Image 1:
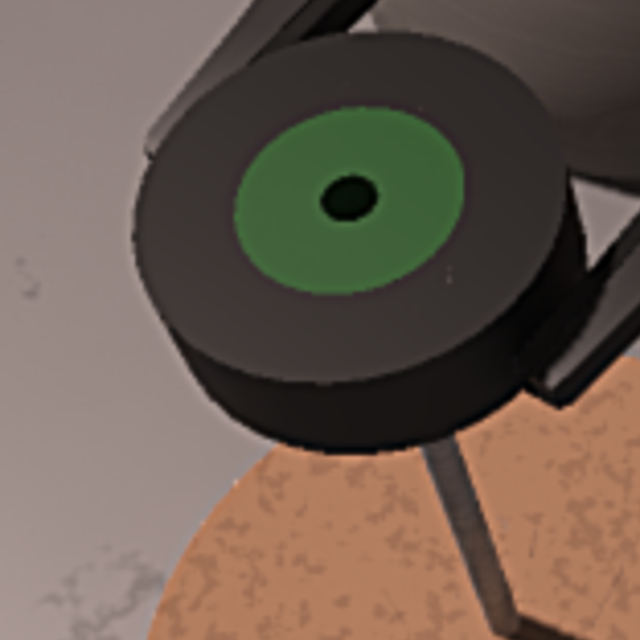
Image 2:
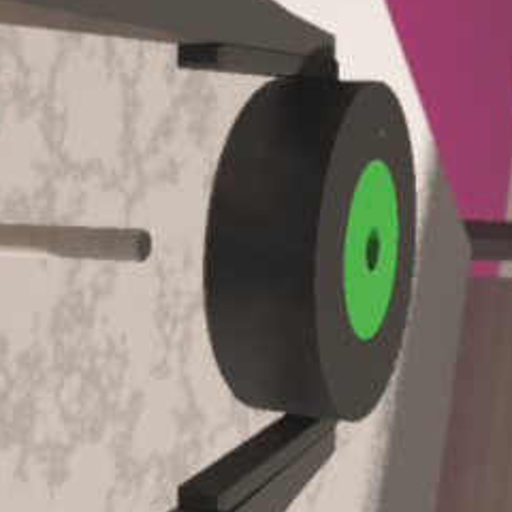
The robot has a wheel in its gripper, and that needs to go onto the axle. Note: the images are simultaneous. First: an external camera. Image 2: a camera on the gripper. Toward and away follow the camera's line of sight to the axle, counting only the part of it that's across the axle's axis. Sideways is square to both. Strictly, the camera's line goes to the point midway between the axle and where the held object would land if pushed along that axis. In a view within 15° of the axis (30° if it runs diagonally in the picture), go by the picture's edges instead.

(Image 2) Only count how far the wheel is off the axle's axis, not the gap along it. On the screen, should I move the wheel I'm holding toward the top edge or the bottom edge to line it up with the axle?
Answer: bottom
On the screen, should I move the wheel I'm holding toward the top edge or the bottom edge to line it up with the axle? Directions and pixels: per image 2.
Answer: bottom
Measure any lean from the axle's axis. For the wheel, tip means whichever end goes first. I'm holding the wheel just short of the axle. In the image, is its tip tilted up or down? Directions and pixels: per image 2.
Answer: Up
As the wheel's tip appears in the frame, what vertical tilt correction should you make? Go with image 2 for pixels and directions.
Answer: Tip tilted down
